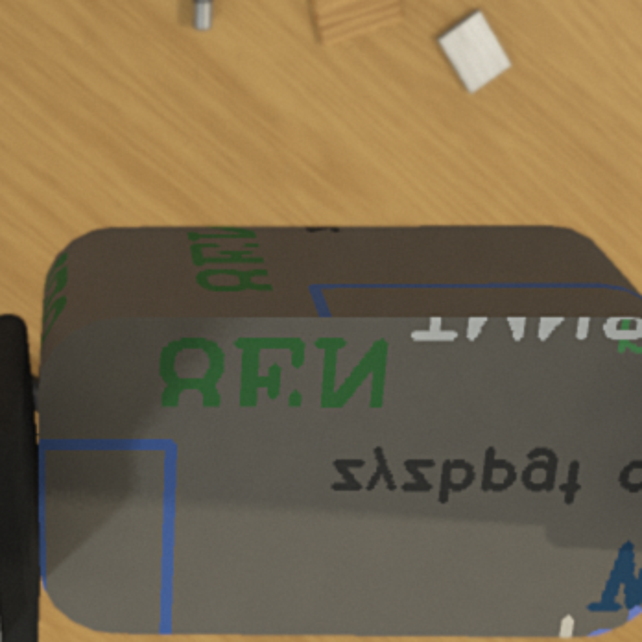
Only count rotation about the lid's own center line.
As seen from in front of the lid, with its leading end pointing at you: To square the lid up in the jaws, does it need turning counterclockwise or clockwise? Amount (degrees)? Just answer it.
Clockwise, 4°
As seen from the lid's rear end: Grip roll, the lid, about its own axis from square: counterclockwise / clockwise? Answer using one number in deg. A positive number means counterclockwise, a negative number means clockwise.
-4
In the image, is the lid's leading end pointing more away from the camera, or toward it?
Away
